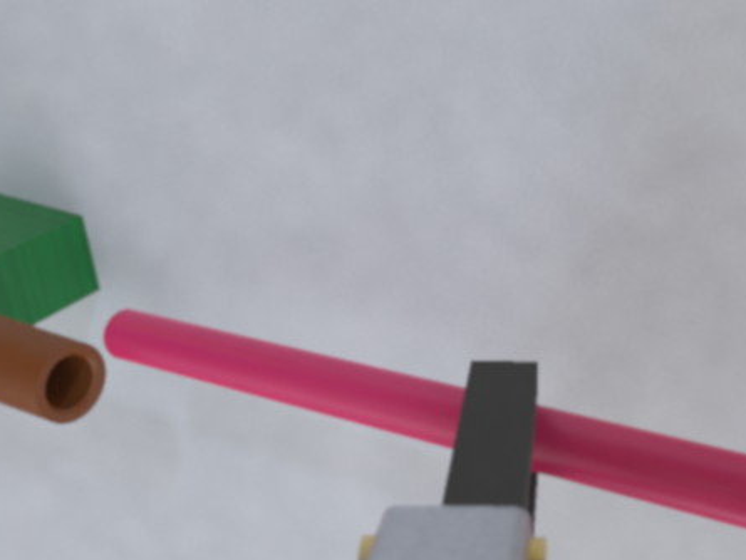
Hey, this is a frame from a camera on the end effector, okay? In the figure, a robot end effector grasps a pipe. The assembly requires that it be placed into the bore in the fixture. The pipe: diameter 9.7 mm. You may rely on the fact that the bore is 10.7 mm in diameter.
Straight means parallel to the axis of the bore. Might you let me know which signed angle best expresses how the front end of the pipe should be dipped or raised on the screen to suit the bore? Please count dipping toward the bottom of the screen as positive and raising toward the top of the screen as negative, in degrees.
-2°
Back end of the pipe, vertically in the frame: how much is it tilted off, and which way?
2°, up
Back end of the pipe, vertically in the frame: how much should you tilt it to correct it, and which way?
2°, down
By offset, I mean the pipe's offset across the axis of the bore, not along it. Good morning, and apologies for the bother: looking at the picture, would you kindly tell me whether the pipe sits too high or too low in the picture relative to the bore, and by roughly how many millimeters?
Too high, by 11.7 mm
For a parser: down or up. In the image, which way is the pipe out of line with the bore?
up
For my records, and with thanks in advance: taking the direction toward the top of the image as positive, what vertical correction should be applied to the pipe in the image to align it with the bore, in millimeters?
-11.7 mm
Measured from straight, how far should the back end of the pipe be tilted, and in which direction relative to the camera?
8°, away from the camera
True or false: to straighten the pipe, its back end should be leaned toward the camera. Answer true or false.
false
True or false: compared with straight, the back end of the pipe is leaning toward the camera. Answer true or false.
true
